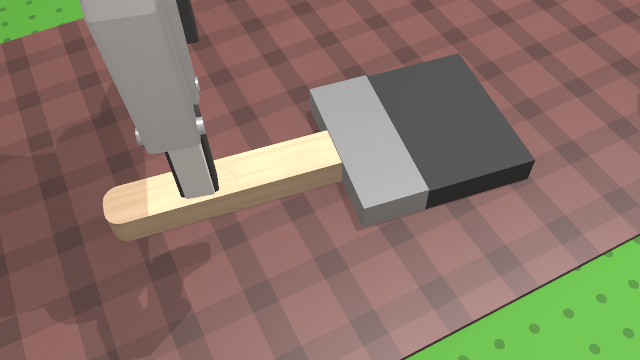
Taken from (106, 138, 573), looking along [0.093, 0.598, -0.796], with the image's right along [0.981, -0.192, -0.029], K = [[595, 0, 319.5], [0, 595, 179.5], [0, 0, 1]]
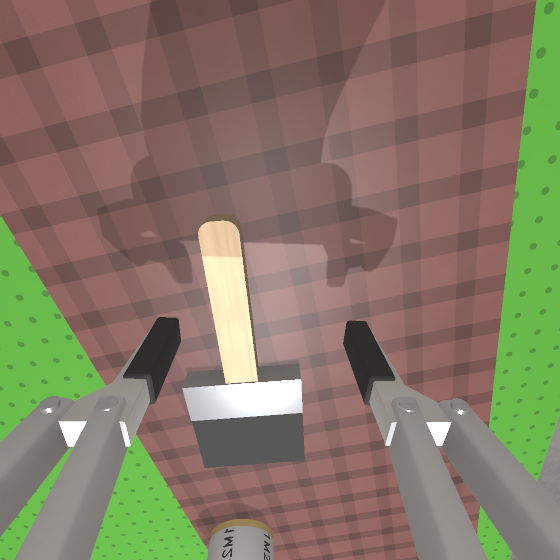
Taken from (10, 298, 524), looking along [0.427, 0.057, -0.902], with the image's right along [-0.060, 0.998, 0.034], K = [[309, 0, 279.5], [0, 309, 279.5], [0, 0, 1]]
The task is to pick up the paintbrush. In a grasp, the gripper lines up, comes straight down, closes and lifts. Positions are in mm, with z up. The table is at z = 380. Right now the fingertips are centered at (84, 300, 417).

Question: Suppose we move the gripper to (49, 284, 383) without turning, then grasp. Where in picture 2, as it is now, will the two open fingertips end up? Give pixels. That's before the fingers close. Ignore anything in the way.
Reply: (158, 221) and (307, 226)

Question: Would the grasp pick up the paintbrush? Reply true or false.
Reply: true

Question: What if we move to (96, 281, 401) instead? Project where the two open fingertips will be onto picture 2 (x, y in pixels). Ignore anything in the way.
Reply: (150, 329) and (294, 332)

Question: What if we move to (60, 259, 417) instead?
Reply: (61, 270) and (247, 275)

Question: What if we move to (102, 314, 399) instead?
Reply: (222, 340) and (359, 342)

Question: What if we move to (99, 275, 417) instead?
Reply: (123, 356) and (283, 358)
